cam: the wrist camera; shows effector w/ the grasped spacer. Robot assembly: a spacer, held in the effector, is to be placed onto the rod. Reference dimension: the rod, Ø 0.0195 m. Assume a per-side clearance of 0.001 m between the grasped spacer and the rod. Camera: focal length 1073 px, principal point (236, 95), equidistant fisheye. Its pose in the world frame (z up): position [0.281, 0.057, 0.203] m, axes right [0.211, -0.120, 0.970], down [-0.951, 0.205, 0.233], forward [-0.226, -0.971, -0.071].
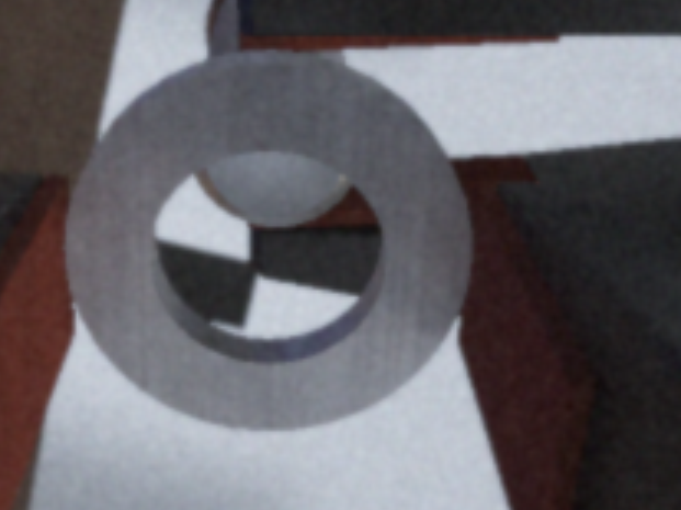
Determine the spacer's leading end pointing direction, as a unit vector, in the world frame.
[0.07, -0.99, -0.10]

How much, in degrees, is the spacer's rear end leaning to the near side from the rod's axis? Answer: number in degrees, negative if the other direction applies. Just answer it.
0

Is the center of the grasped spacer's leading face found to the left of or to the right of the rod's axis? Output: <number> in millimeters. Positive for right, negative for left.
-0.5

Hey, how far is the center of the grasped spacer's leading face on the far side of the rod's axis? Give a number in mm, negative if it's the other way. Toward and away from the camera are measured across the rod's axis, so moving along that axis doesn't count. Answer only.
2.4

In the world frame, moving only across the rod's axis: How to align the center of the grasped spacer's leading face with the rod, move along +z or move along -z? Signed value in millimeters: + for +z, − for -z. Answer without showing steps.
0.0

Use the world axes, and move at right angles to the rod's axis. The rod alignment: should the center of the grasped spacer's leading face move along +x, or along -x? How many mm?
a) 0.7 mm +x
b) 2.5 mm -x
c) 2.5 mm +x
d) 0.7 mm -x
c

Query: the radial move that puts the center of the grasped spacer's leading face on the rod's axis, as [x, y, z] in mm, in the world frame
[2.5, 0.2, 0.0]

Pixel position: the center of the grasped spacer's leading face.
(268, 240)

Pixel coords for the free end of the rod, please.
(275, 152)

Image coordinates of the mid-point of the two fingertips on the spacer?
(268, 261)

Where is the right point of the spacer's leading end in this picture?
(463, 241)

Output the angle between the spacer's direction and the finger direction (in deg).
2

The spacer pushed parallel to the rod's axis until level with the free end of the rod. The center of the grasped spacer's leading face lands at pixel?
(270, 173)
